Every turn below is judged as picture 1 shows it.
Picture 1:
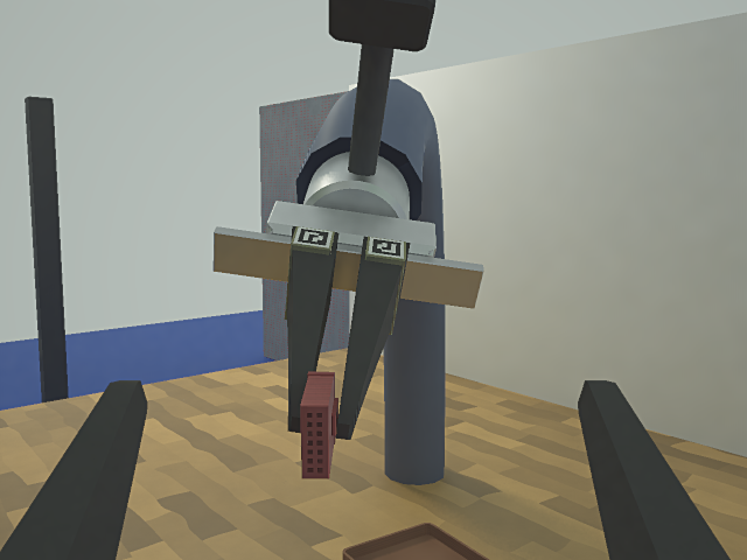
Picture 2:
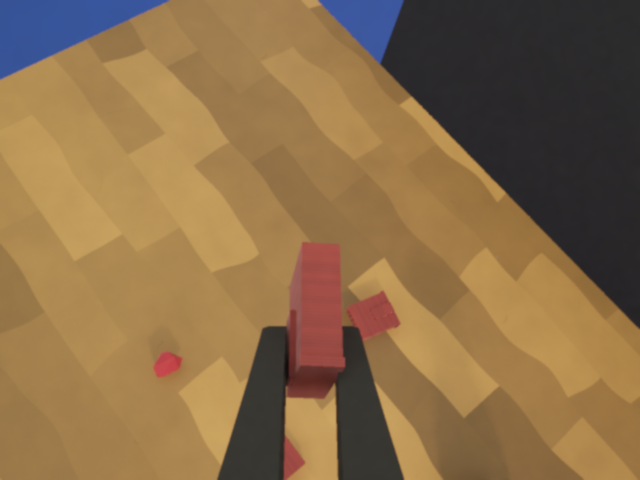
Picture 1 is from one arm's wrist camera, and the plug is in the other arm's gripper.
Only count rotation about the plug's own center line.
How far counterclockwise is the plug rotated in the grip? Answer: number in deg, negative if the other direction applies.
+8
